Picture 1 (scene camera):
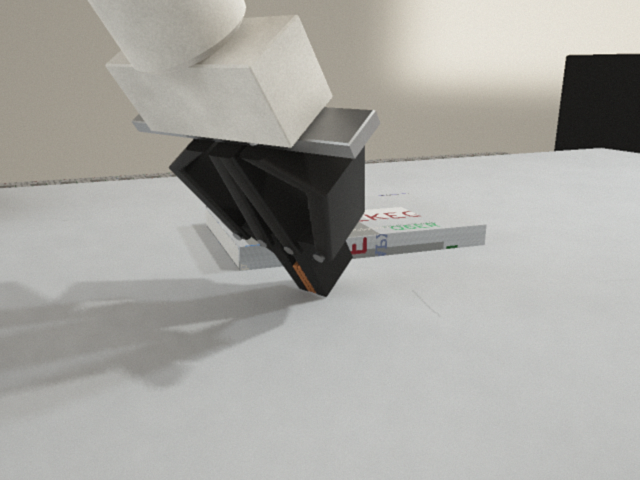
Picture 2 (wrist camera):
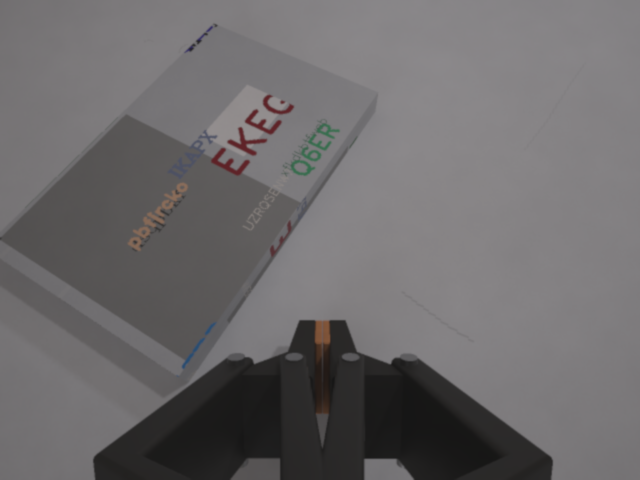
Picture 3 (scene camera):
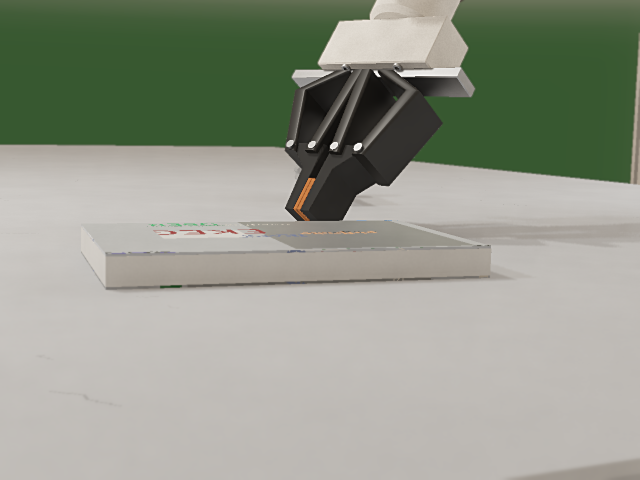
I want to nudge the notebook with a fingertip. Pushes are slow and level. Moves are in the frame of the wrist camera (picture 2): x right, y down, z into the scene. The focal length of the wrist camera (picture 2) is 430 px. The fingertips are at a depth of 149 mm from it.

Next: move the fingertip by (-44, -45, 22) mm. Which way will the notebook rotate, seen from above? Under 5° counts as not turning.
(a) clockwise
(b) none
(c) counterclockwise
a
